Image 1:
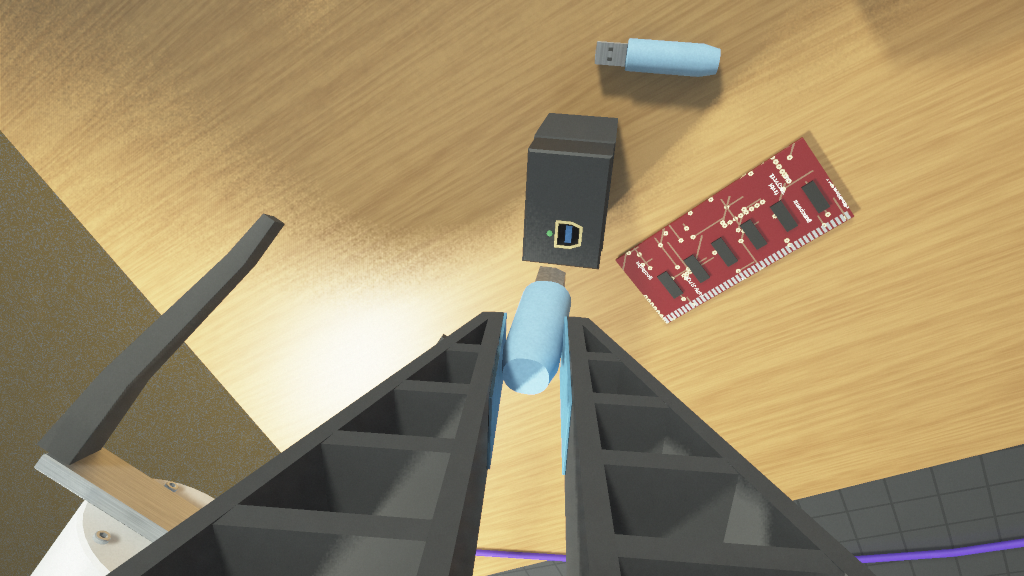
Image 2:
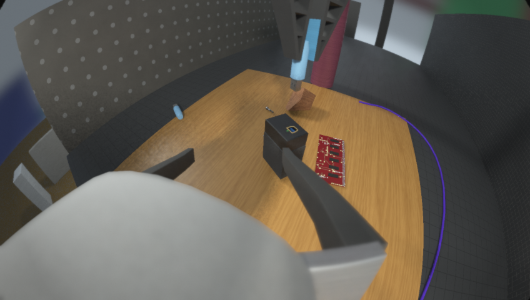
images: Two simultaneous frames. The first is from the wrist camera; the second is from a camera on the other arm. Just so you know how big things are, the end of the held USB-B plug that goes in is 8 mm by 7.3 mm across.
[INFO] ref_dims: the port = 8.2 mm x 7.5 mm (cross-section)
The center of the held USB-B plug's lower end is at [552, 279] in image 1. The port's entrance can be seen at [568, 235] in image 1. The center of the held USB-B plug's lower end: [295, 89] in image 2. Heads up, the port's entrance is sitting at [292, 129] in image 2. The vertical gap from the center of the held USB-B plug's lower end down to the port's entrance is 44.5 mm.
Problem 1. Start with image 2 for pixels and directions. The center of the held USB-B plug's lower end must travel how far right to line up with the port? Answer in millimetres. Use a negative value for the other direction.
+3

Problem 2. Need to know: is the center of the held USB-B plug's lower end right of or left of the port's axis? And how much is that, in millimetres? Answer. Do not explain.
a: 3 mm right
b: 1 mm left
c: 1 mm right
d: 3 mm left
d

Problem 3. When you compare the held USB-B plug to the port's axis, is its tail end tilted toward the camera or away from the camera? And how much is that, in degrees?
0°

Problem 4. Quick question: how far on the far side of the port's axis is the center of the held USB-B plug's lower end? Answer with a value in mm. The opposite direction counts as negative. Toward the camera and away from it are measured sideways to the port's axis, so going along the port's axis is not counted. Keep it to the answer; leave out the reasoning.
+3

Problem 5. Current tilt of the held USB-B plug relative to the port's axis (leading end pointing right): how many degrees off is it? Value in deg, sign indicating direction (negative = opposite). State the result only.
0
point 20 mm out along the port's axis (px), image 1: [562, 258]
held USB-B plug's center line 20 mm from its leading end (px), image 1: [542, 315]
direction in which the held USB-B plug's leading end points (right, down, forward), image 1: [0.18, -0.46, 0.87]
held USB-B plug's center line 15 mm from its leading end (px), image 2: [297, 74]
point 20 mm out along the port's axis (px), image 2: [295, 113]
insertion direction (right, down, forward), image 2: [-0.05, 0.70, 0.71]
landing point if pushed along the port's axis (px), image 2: [289, 127]
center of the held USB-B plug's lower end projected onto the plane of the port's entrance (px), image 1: [567, 223]

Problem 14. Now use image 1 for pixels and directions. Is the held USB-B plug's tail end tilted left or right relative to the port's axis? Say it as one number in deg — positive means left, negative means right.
0

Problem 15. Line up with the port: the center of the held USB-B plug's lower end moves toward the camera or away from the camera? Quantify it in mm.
4 mm away

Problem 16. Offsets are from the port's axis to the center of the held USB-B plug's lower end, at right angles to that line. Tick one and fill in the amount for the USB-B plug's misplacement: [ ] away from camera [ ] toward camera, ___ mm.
Toward camera, 4 mm
